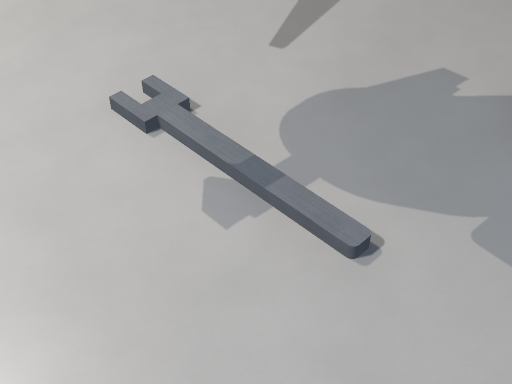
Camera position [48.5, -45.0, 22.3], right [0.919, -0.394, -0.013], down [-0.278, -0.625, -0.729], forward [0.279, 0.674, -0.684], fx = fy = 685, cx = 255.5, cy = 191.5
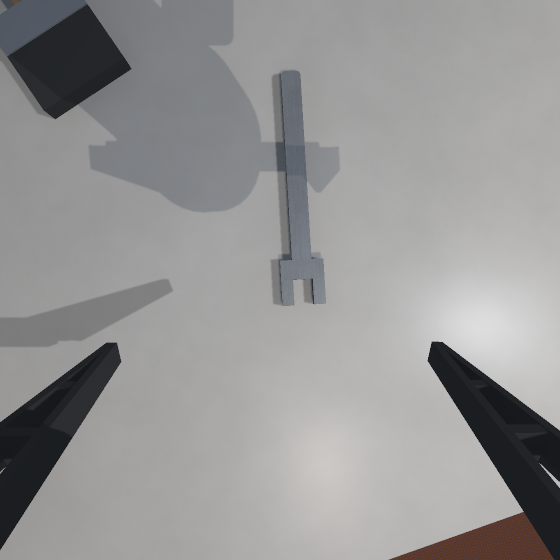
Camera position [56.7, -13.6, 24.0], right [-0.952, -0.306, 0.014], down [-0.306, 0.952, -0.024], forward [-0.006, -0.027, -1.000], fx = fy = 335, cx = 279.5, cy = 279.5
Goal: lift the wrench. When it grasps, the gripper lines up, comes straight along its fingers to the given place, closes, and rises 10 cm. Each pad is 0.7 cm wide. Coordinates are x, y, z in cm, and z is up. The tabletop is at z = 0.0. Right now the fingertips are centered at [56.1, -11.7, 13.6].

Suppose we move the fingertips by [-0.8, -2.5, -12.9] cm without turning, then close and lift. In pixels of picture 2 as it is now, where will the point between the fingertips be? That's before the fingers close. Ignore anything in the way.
[297, 286]

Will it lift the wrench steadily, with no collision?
Yes

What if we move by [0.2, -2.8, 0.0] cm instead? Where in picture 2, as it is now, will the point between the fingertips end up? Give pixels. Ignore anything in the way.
[297, 264]

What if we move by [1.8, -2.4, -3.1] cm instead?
[249, 267]

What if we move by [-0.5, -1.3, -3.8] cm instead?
[295, 308]

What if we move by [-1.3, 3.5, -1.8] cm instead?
[280, 446]
